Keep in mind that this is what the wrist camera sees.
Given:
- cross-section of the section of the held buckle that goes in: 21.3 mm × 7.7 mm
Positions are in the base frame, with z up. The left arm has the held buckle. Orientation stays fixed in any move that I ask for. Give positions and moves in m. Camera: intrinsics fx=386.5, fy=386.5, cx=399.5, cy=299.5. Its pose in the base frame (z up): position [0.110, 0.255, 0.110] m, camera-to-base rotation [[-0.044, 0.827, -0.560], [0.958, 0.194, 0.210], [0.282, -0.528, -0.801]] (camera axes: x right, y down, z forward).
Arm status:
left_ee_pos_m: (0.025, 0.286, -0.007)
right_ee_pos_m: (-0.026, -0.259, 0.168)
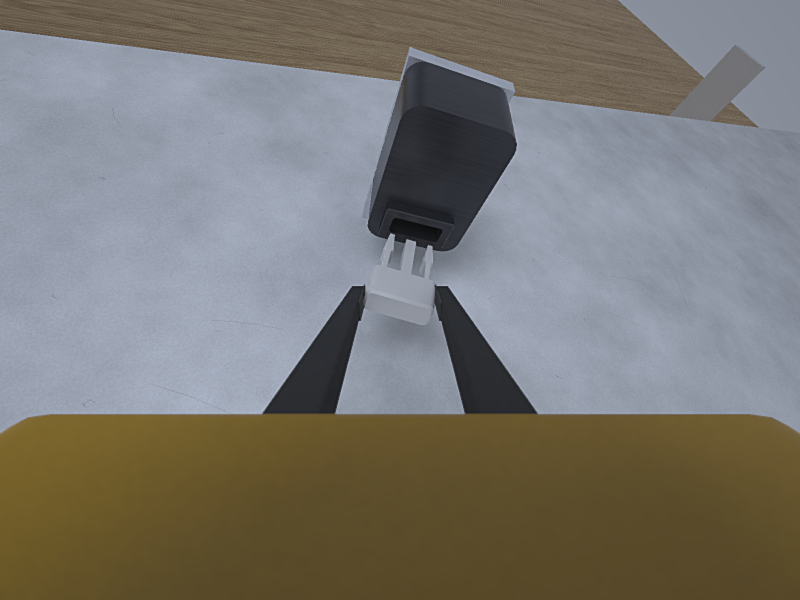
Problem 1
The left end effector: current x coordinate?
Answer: 0.025
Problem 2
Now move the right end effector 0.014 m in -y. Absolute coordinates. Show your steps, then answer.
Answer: Now at (-0.026, -0.259, 0.168)
Move by (0.000, -0.014, 0.000)
x: -0.026 + 0.000 = -0.026
y: -0.259 - 0.014 = -0.273
z: 0.168 + 0.000 = 0.168
So: (-0.026, -0.273, 0.168)
